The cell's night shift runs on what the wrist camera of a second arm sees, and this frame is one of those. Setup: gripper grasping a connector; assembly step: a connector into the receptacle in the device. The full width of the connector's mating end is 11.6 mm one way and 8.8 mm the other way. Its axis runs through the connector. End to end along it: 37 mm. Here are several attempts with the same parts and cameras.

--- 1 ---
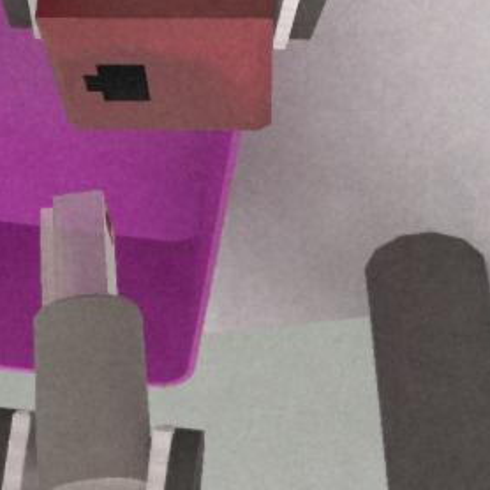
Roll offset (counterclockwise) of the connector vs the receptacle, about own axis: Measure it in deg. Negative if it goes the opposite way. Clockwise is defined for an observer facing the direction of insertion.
+1
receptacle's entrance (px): [123, 83]
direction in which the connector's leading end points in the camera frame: [-0.12, -0.80, 0.59]

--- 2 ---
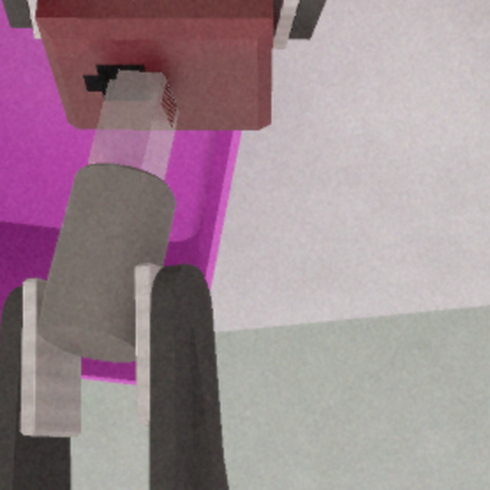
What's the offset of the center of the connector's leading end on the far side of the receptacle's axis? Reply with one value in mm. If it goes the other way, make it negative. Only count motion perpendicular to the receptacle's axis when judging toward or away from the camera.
-0.6
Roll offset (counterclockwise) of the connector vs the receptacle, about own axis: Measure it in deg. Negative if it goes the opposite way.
+8
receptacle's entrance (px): [123, 83]
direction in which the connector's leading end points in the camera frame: [0.18, -0.84, 0.52]

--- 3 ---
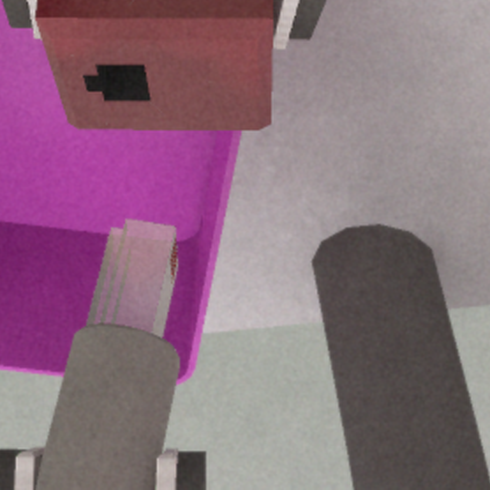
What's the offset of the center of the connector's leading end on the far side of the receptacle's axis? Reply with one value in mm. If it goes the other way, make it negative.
-0.6
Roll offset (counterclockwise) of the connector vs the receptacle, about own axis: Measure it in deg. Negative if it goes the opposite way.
-1
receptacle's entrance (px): [123, 83]
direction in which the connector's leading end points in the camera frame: [0.17, -0.78, 0.61]

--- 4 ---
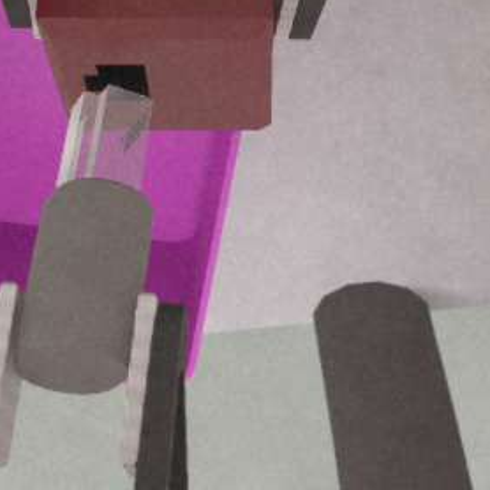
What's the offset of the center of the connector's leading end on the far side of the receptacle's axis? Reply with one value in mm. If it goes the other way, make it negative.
-5.1
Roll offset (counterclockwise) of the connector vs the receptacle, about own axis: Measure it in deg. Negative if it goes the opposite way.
-27
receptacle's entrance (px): [123, 83]
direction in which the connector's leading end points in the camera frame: [0.08, -0.77, 0.64]

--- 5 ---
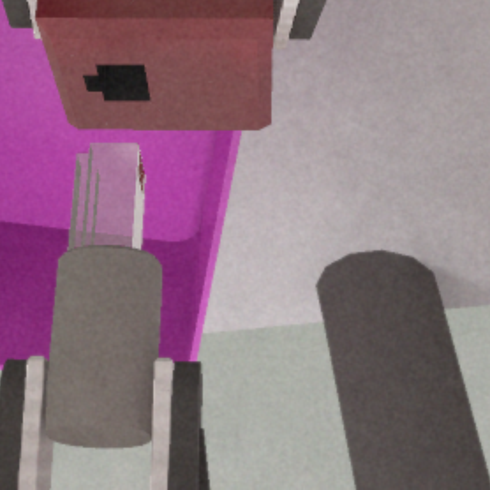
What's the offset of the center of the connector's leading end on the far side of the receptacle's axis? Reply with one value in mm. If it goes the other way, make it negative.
0.0
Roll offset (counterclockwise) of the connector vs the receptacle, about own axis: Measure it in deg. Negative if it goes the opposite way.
0
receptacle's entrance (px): [123, 83]
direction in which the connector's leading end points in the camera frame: [0.01, -0.85, 0.52]

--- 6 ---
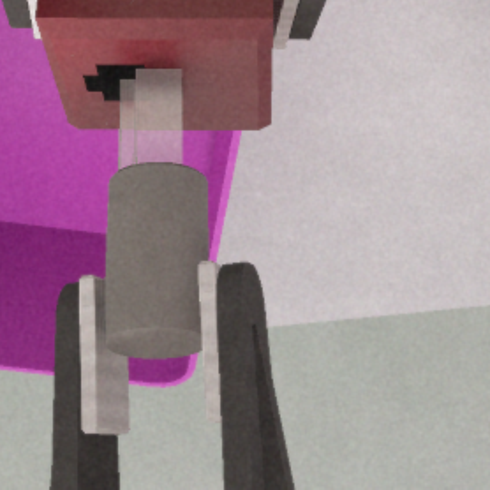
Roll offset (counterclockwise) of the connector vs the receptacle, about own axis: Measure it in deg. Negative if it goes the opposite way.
-3
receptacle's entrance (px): [123, 83]
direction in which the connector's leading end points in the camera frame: [-0.02, -0.85, 0.52]

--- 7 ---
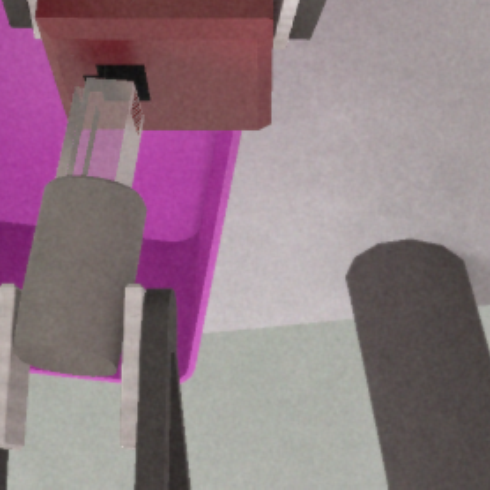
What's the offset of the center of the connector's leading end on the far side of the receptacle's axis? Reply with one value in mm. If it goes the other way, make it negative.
-2.4
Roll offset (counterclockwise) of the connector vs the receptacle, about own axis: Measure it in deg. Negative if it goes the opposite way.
+2
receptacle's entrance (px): [123, 83]
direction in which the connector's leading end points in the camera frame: [0.12, -0.85, 0.51]

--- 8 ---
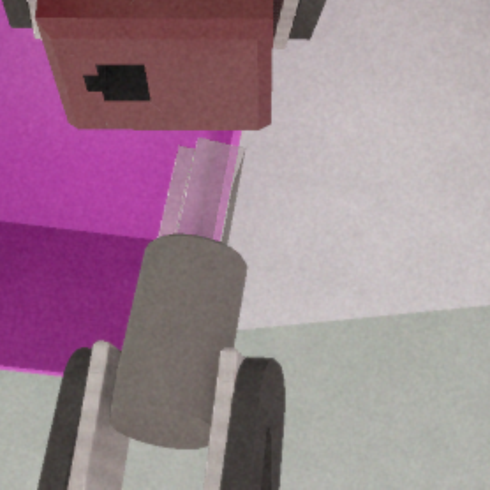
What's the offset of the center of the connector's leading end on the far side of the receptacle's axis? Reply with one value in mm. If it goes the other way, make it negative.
-1.4
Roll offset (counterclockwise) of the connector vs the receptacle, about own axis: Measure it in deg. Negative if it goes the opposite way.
-10
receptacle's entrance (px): [123, 83]
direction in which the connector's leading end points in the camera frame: [0.17, -0.77, 0.61]
